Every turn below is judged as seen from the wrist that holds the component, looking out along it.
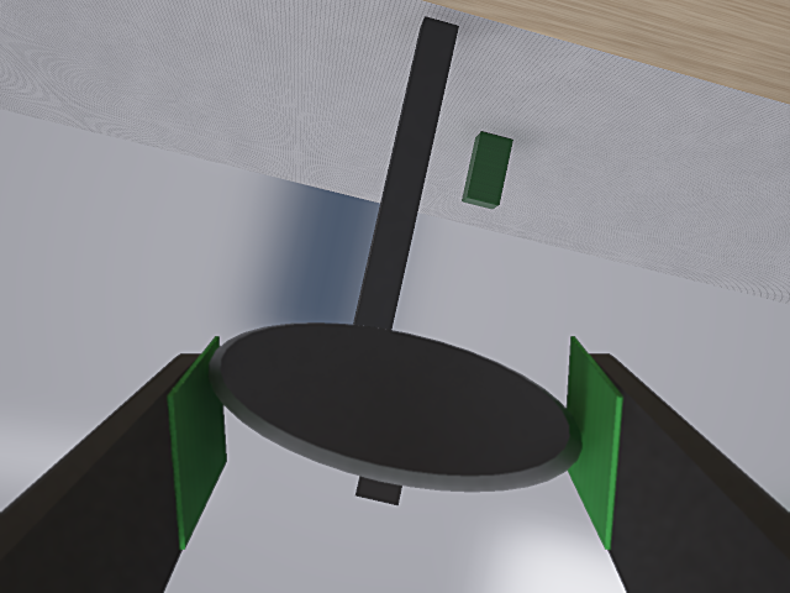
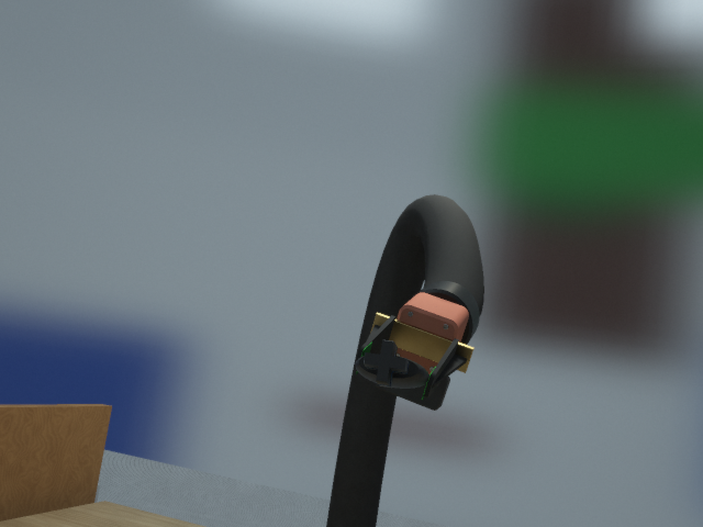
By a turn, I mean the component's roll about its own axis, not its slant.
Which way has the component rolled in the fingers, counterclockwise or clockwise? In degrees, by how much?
Clockwise, 13°
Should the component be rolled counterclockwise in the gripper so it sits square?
Yes
